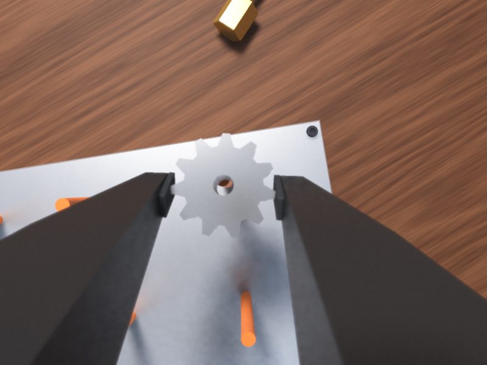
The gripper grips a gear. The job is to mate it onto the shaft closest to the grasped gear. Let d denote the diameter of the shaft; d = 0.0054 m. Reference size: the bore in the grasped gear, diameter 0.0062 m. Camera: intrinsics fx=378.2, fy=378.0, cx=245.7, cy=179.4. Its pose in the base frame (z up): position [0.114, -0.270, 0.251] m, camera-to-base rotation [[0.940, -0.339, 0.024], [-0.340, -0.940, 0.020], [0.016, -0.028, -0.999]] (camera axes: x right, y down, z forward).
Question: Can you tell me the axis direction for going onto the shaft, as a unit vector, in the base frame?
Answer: [0.00, 0.00, -1.00]

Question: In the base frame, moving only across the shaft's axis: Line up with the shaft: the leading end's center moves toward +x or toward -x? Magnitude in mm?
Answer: -x, 0.4 mm

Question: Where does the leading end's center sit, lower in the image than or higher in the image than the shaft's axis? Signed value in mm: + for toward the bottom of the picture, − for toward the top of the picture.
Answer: 3.5

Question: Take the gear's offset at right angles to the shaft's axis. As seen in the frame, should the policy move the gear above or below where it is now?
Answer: Above

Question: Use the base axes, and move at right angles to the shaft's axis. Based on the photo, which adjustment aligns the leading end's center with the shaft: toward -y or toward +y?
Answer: +y

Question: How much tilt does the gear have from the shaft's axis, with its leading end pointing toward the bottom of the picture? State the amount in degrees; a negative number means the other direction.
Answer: 3

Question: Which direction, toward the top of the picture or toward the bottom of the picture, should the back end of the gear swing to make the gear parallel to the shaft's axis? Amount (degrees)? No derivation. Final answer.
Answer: down, 3°

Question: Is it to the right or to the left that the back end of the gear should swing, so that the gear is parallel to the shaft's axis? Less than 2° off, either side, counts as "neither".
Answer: neither

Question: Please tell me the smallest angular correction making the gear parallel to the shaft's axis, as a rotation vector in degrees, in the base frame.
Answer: [3, -1, 0]

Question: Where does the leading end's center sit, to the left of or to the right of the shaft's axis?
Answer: right

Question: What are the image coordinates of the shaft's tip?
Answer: (222, 179)

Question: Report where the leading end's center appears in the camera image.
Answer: (225, 188)

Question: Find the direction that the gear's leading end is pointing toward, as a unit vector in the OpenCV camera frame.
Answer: [-0.01, 0.07, 1.00]

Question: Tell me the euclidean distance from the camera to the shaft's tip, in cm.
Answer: 14.2 cm

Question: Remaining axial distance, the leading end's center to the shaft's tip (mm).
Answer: Can't tell exactly when looking along the axis: about 5 to 21 mm. A look from the side would help.

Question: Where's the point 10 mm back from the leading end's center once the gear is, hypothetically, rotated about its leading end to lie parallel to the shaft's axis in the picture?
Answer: (224, 188)

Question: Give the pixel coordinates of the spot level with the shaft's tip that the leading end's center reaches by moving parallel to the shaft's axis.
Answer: (226, 188)
